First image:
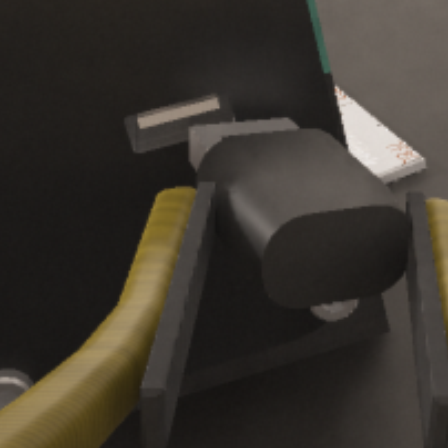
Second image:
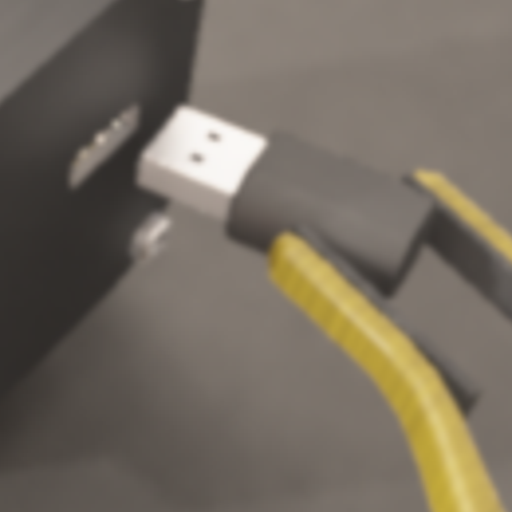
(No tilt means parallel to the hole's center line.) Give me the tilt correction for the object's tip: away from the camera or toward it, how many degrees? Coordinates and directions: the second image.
Away from the camera, 6°
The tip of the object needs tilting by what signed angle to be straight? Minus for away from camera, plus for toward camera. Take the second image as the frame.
-6°
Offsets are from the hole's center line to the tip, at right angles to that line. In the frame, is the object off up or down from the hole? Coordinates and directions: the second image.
up
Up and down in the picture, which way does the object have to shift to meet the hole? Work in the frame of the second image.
Down
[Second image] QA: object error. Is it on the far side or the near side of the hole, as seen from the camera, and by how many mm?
Far side, 6 mm
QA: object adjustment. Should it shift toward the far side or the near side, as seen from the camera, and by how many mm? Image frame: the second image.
Near side, 6 mm
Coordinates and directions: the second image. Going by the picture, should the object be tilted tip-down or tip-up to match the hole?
tip-up
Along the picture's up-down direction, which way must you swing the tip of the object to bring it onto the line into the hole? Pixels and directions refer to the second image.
Upward
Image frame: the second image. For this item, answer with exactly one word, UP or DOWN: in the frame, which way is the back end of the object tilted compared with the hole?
UP
